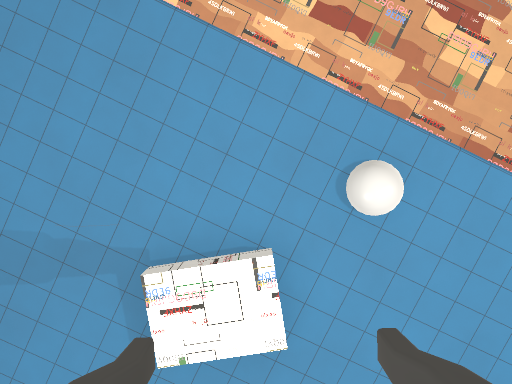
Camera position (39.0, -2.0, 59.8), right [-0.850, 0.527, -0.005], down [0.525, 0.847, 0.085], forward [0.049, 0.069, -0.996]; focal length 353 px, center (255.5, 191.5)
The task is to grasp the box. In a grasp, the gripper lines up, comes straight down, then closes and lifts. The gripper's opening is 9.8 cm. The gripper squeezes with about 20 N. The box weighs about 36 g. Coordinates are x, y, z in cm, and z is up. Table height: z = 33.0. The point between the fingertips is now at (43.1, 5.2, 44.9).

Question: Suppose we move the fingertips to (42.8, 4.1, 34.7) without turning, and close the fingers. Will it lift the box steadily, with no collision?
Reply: No

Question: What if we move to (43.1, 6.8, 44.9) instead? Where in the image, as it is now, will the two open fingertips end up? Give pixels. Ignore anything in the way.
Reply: (174, 383) and (395, 375)

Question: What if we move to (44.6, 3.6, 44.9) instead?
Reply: (105, 342) and (328, 334)

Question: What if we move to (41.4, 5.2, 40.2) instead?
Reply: (203, 294) and (374, 287)

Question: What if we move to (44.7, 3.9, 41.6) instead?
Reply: (133, 316) and (316, 308)
